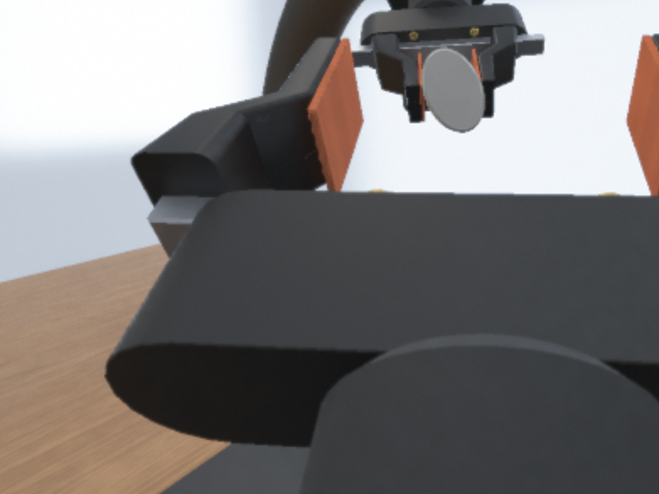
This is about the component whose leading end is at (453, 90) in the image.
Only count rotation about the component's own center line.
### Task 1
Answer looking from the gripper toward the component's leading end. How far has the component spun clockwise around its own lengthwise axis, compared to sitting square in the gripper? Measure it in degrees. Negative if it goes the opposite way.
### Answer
18
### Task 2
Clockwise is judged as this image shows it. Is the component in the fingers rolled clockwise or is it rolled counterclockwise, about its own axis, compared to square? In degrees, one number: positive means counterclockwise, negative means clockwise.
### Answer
18
